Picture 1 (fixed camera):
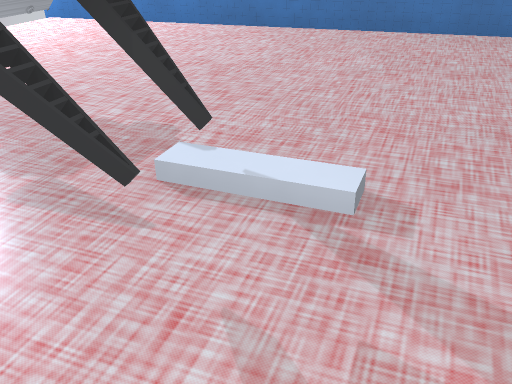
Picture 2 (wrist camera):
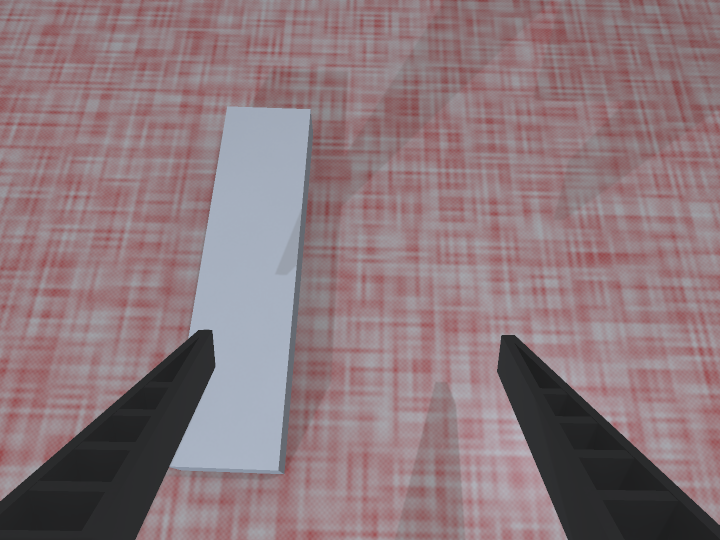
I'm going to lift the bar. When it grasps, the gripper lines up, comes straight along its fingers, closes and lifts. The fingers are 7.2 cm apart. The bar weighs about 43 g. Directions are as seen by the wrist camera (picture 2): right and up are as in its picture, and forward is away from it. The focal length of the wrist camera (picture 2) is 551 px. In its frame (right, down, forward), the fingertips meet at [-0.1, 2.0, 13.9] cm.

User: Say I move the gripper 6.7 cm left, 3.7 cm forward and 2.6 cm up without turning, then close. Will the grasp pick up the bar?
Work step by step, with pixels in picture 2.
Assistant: Open fingertips: [33, 250] and [259, 254]
Their height above the table: 0.9 cm
Way in: a finger hits the bar at [254, 281].
Answer: No

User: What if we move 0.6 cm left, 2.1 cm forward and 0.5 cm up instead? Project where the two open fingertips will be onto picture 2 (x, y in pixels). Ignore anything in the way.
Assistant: [211, 321] and [459, 325]

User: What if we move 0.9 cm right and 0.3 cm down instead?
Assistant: [249, 359] and [534, 364]
